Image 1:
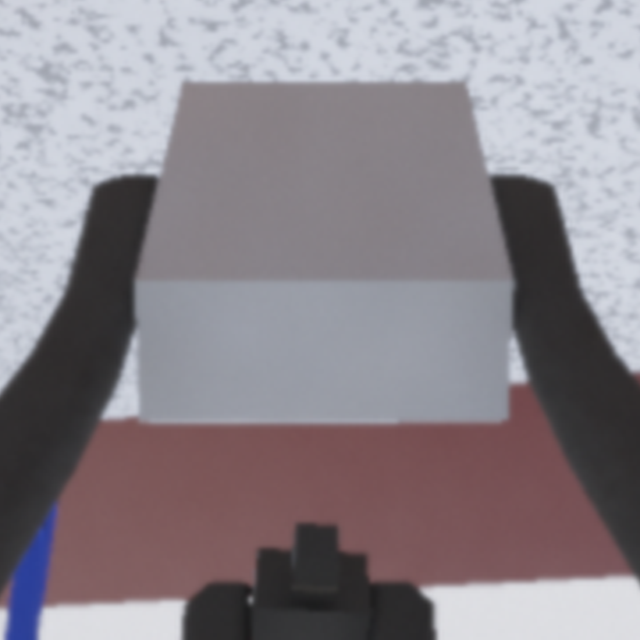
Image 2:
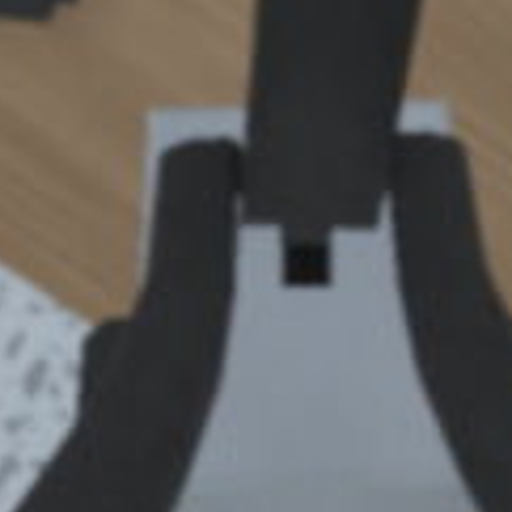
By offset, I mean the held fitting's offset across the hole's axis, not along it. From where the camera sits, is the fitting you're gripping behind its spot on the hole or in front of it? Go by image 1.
In front
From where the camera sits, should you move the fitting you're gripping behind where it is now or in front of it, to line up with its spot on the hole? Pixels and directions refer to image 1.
Behind
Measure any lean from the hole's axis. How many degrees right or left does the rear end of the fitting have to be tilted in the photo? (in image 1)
5.2° right.
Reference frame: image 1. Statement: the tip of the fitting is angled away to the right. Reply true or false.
true
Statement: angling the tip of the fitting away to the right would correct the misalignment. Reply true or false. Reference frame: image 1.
false
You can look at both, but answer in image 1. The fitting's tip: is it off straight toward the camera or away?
Toward, by 4.4°.
